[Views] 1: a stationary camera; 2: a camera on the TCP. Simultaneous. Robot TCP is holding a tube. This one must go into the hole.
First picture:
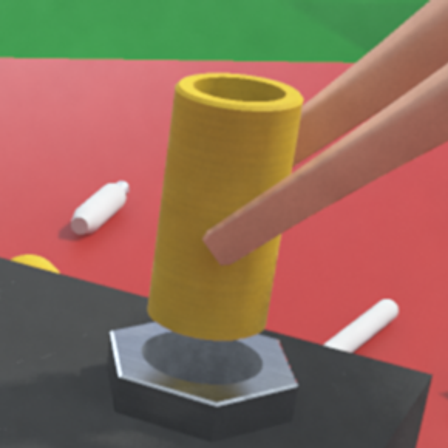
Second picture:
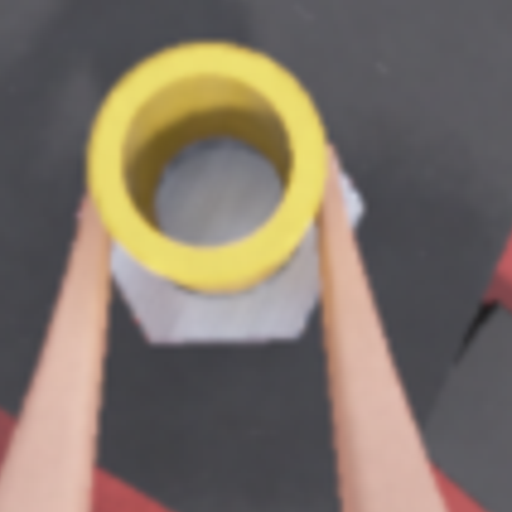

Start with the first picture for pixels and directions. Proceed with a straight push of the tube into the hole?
Yes. It's lined up and straight, so guide it straight in.
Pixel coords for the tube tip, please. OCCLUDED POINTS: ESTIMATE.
(206, 315)
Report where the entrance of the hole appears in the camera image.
(201, 356)
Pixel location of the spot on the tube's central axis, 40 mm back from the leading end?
(234, 120)
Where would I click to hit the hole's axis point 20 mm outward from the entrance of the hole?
(215, 265)
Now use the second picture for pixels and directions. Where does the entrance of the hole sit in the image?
(220, 209)
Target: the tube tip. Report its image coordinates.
(219, 201)
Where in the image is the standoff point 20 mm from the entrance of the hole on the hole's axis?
(214, 195)
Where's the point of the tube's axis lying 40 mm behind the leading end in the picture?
(208, 166)
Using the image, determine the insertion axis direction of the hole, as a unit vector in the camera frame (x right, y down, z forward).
[0.02, 0.30, 0.95]
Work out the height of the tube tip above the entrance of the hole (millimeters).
9 mm
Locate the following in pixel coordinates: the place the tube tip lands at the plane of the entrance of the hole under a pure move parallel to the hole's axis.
(221, 207)
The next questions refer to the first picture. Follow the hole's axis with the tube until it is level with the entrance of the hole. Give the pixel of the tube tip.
(200, 356)
